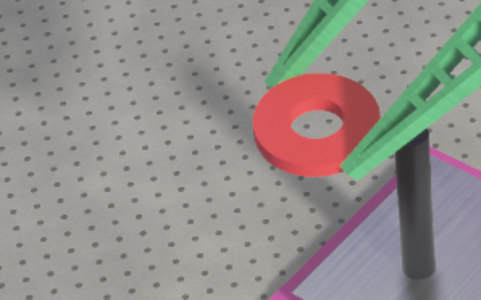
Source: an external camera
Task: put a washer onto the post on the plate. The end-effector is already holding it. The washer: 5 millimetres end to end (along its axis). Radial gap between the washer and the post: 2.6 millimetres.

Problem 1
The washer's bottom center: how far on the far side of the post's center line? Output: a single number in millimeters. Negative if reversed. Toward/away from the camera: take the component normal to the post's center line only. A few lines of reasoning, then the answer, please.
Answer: Bottom at [317, 130], post at [411, 133]
Gap along the axis ≈ 20.5 mm
Pushed straight on, it lands at [322, 179]
Its miss has a component of 38.0 px towards the camera
Scale that way ≈ 2.3 px/mm
Offset = 38.0 / 2.3 = 16.5 mm
So: -16.5

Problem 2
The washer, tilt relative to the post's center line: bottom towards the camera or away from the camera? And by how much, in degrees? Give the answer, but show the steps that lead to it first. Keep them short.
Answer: Bottom at [317, 130]
10 mm back along its center line: [316, 106]
If it were straight, that would be at [314, 105]
The difference has a component of 1.2 px towards the camera
At about 2.32 px/mm, that's 1.2 / 2.32 = 0.5 mm
Its upper end leans asin(0.5 / 10) = 3° that way, so its bottom points away from the camera
So: Away, 3°

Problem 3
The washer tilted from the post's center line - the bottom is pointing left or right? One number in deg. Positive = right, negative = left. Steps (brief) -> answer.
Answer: Bottom at [317, 130]
10 mm back along its center line: [316, 106]
If it were straight, that would be at [314, 105]
The difference has a component of 1.0 px right
At about 3.41 px/mm, that's 1.0 / 3.41 = 0.3 mm
Its upper end leans asin(0.3 / 10) = 2° that way, so its bottom points left
So: -2

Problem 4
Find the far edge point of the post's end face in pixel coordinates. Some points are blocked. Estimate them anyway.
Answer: [409, 121]

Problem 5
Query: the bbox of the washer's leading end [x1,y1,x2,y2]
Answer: [253, 84, 380, 177]

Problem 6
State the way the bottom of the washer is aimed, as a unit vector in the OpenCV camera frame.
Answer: [0.00, 0.78, 0.63]

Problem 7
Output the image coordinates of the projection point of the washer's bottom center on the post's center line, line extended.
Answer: [408, 84]
